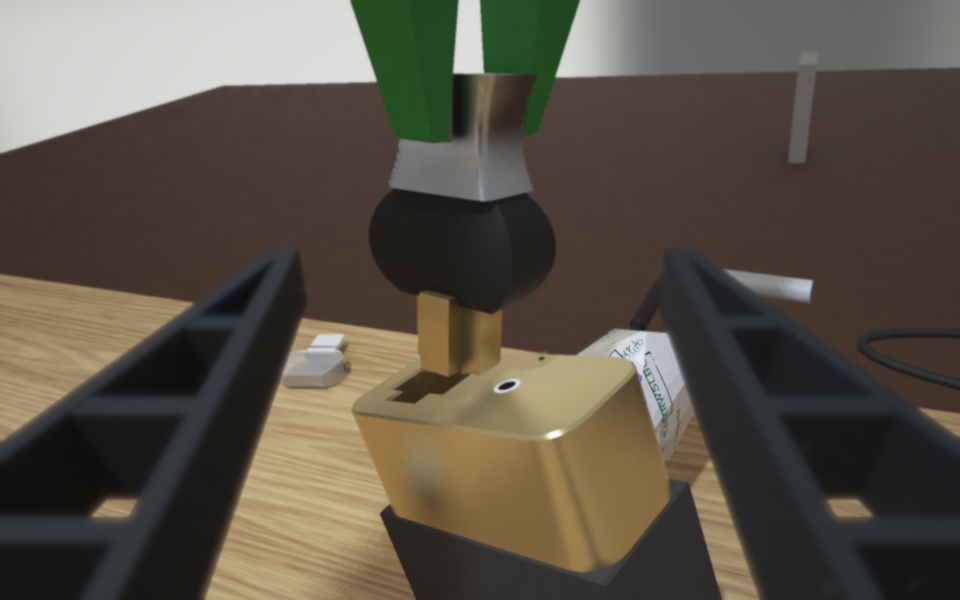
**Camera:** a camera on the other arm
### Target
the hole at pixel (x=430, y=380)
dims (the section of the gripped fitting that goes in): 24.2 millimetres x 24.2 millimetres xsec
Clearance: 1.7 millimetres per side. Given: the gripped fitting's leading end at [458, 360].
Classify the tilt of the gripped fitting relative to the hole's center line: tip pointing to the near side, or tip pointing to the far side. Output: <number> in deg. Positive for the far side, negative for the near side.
6
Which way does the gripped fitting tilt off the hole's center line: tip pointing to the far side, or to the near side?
Far side
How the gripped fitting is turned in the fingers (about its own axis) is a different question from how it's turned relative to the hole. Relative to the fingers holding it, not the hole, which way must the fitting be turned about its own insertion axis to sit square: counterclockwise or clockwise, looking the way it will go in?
Clockwise
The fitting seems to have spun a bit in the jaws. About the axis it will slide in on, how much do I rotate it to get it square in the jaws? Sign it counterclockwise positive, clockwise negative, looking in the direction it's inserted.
-10°
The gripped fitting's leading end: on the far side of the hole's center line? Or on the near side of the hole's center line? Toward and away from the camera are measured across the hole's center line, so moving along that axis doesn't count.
Near side
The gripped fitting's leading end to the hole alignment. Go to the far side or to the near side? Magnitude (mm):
Far side, 16 mm
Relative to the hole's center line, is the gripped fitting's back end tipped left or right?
Right
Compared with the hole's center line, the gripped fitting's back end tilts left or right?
Right
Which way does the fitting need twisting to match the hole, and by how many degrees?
Clockwise, 7°
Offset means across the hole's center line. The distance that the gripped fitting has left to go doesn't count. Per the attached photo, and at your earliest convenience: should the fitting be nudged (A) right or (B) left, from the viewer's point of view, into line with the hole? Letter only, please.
B
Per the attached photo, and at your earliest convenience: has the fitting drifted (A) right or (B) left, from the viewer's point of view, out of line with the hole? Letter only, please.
A
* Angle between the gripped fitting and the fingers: 0°
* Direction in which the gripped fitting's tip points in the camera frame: [-0.02, 0.95, 0.32]
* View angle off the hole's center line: 70°
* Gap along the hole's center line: 9 mm
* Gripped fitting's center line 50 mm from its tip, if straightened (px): [403, 209]
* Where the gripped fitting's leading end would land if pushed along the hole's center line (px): [467, 384]
